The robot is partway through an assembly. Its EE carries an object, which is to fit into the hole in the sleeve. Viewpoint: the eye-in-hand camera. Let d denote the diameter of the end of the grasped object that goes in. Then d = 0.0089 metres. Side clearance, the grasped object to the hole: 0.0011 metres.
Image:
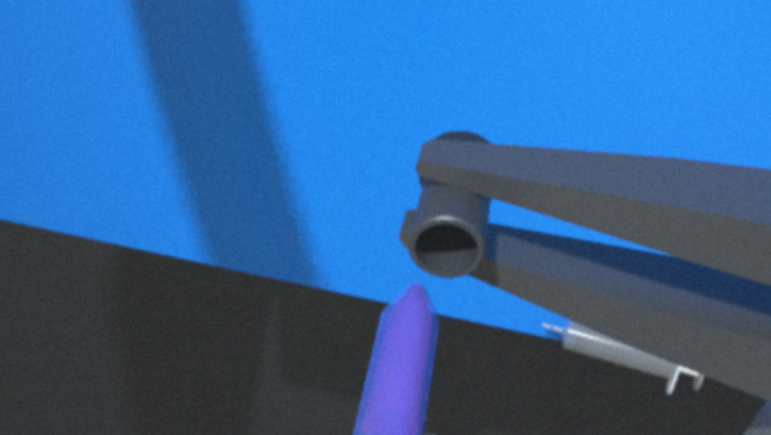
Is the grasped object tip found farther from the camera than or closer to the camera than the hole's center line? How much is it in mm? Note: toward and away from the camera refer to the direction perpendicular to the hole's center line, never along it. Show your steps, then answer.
Tip at x=416, y=285, hole at x=446, y=249
Gap along the axis ≈ 8.1 mm
Pushed straight in, it lands at x=423, y=256
Its miss has a component of 10.6 px farther from the camera
Scale that way ≈ 4.53 px/mm
Offset = 10.6 / 4.53 = 2.3 mm
Final answer: 2.3 mm farther

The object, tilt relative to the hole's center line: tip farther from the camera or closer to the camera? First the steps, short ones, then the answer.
If it were straight, the object would be seen about 40° from end-on
It's seen about 44° from end-on
Its tail end leans 44 - 40 = 4° farther from the camera, so its tip points closer to the camera
Final answer: closer

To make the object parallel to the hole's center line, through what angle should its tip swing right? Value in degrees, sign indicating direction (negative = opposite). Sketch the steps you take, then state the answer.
Tip at x=416, y=285
20 mm back along its center line: x=398, y=379
If it were straight, that would be at x=397, y=373
The difference has a component of 2.9 px right
At about 7.12 px/mm, that's 2.9 / 7.12 = 0.4 mm
Its tail end leans asin(0.4 / 20) = 1° that way, so its tip points left
Final answer: 1

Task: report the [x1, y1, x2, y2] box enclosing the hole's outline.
[414, 223, 478, 274]

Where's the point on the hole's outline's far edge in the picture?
x=441, y=273

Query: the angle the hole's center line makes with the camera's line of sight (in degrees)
37

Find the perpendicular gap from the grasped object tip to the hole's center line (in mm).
4.4
